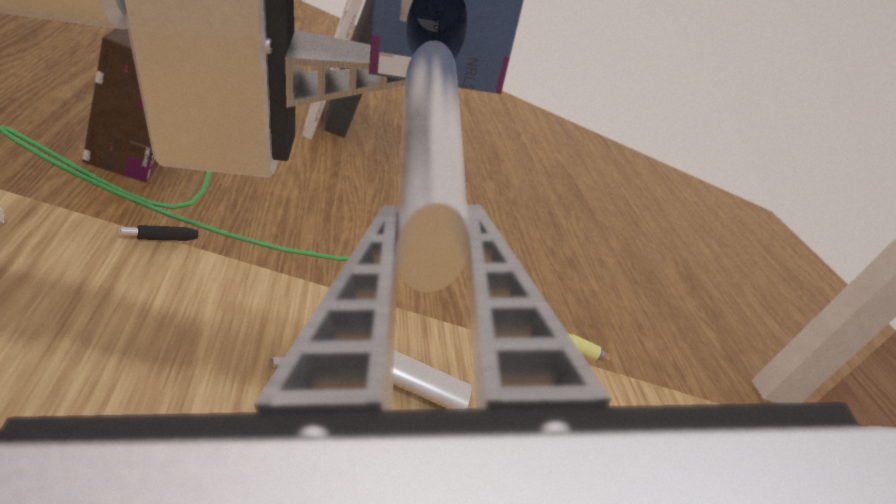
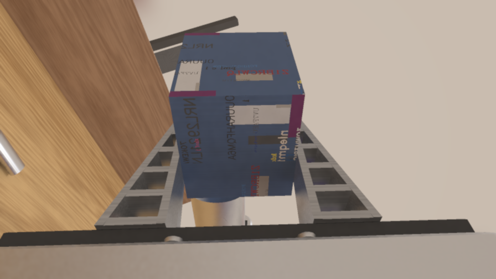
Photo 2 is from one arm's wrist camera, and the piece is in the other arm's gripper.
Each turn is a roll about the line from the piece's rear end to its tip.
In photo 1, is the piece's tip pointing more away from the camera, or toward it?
Away

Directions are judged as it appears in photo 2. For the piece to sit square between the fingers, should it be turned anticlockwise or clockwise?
Clockwise

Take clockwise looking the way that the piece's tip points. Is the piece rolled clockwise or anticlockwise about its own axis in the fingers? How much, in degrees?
Clockwise, 7 degrees
